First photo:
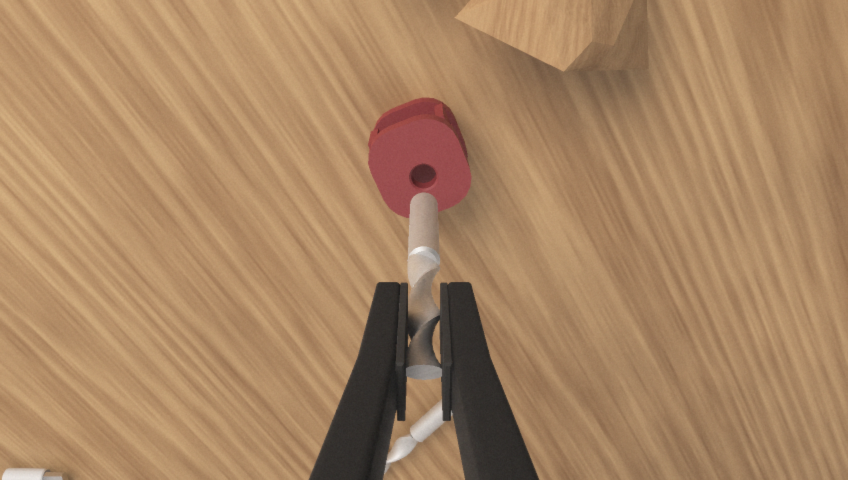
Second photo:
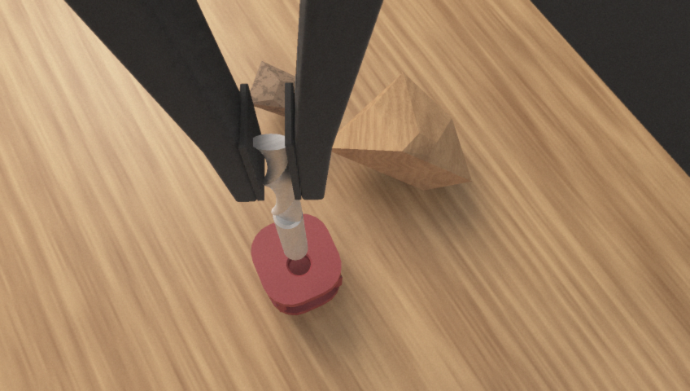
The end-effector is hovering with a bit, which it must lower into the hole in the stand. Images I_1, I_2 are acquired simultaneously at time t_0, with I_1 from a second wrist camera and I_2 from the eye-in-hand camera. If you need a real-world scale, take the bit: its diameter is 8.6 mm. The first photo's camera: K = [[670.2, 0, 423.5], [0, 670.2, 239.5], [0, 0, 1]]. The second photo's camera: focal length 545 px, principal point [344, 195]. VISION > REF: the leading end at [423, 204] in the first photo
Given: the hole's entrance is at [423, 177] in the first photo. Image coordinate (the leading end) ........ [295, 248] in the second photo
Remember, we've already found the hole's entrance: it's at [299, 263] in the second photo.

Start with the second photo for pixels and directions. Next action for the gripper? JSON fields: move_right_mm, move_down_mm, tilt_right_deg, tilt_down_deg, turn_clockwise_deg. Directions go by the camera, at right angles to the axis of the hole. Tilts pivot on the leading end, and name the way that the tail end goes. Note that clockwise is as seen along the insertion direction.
{"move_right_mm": 0.0, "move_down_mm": -0.1, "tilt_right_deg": 0, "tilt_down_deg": 0, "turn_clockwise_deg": 0}
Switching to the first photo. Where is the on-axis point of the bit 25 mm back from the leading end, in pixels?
[423, 240]
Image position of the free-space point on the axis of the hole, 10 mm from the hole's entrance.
[423, 188]
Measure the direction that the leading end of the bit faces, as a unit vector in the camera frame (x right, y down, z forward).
[0.00, -0.46, 0.89]
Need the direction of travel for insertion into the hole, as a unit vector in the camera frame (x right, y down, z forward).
[0.00, -0.46, 0.89]
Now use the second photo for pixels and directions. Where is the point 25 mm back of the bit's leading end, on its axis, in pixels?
[290, 227]
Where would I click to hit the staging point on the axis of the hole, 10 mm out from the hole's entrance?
[297, 257]
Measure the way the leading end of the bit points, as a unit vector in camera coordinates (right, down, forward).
[-0.02, 0.36, 0.93]
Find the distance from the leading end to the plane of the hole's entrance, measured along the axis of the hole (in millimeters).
22.3
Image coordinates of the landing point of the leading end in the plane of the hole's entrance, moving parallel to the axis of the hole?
[299, 264]
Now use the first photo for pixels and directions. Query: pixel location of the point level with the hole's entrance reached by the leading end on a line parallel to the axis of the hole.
[423, 177]
